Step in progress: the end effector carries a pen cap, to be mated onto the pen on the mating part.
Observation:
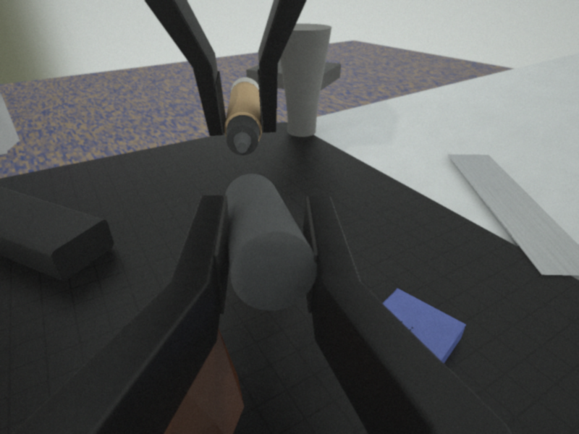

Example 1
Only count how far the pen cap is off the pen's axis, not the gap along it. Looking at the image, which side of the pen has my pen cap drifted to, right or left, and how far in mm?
Right, 4.2 mm
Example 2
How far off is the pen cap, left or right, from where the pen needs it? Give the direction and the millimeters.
4.2 mm right
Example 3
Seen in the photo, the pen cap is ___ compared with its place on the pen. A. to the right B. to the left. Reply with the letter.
A
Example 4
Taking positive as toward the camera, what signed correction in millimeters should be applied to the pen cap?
+5.2 mm
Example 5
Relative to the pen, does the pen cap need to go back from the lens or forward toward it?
Forward toward the lens, 5.2 mm.
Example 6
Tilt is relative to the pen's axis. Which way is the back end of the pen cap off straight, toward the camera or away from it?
Toward the camera, by 14°.
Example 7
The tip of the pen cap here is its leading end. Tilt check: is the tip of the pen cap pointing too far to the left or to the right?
left
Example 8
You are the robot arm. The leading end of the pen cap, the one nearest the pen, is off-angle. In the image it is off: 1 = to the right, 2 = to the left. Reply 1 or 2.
2
